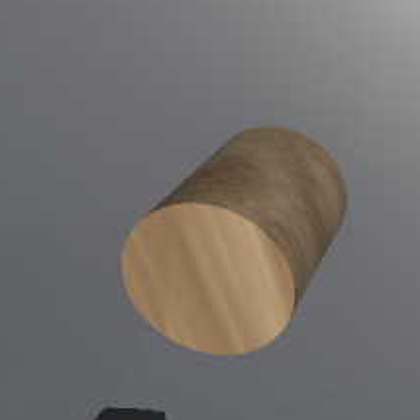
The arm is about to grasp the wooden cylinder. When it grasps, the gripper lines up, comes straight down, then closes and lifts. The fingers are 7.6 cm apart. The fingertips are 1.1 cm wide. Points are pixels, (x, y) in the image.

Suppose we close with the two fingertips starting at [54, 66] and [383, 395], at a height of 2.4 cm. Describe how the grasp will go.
It's held firmly, and lifts cleanly.
